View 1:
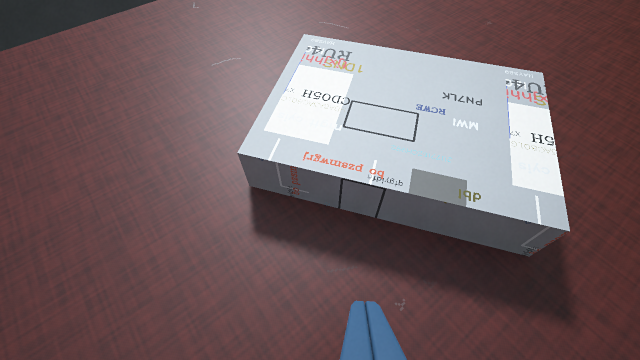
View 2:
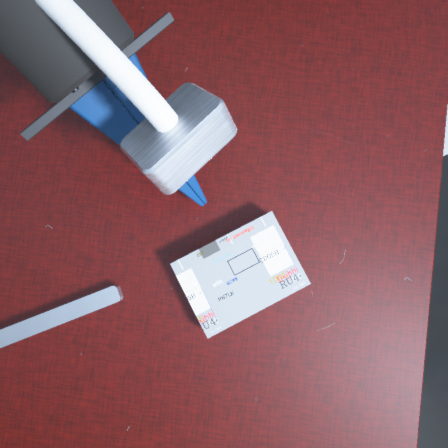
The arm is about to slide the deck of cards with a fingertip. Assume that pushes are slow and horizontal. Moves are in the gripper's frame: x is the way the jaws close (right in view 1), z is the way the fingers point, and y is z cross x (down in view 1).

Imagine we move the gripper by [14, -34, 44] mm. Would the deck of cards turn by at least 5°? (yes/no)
no

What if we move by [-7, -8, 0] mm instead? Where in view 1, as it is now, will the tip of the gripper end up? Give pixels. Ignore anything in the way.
[336, 280]

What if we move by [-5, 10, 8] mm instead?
[340, 313]
